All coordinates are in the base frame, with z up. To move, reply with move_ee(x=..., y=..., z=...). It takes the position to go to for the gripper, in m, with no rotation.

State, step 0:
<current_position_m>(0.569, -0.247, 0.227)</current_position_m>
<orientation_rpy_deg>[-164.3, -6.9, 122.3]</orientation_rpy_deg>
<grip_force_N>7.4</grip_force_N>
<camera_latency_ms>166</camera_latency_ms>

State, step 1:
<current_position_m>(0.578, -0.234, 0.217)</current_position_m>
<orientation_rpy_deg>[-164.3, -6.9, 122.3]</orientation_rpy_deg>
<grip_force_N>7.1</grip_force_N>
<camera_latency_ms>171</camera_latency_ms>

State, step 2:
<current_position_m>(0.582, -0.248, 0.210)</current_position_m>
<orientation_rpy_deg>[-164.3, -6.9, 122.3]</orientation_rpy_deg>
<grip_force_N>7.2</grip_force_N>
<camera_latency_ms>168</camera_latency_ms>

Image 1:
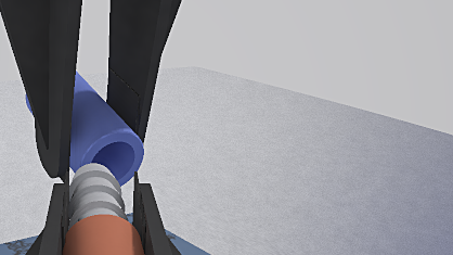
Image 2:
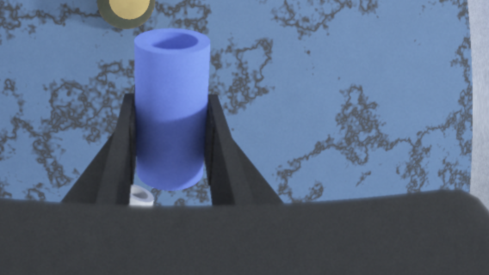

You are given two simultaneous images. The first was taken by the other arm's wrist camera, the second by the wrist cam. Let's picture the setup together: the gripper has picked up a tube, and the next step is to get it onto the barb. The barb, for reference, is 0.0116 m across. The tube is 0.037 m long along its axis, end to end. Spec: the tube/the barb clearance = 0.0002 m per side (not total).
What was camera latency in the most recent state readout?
168 ms
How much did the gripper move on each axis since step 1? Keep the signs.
(0.004, -0.014, -0.007)
